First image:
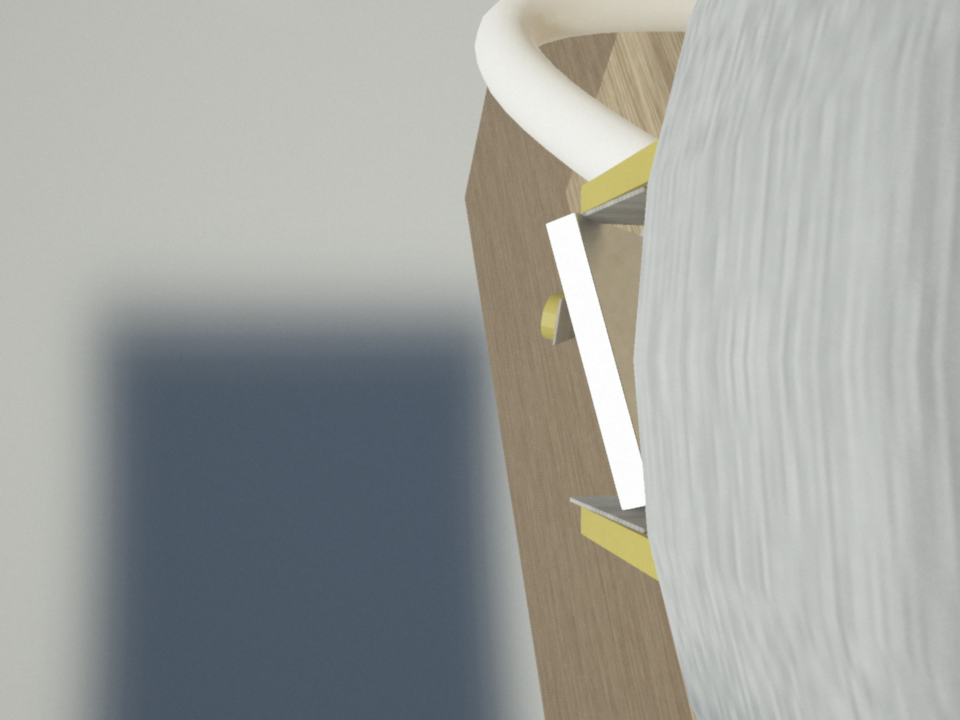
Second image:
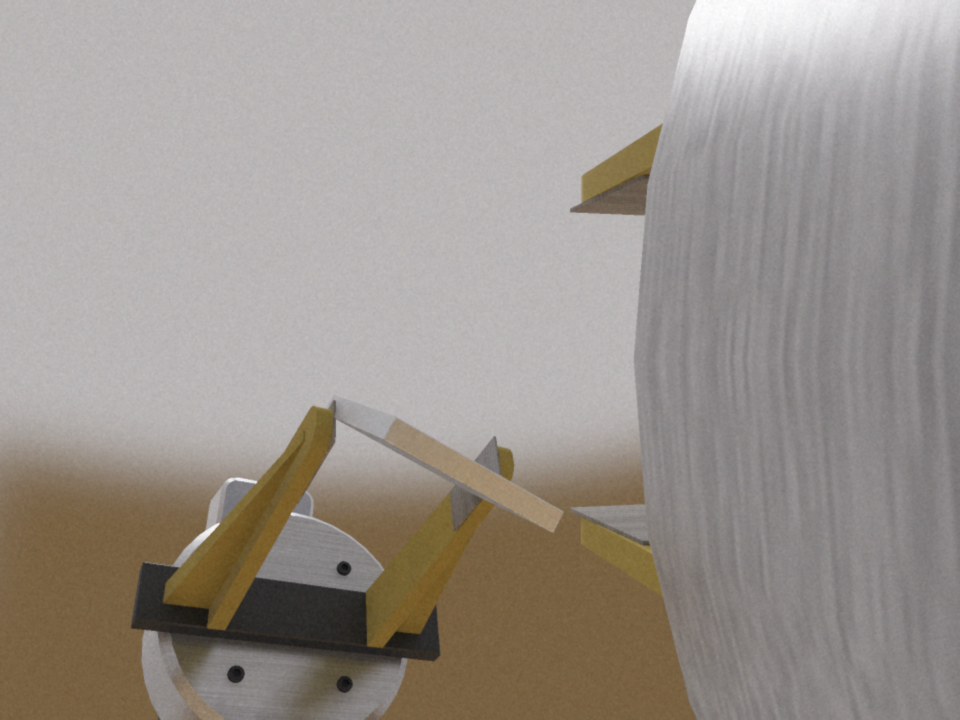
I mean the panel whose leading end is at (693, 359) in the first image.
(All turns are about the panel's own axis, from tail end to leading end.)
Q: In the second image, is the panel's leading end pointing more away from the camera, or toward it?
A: toward
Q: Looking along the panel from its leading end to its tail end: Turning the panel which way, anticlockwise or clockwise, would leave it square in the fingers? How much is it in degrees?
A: anticlockwise, 16 degrees
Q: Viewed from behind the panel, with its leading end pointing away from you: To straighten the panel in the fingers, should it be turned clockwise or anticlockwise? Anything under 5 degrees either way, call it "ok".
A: clockwise
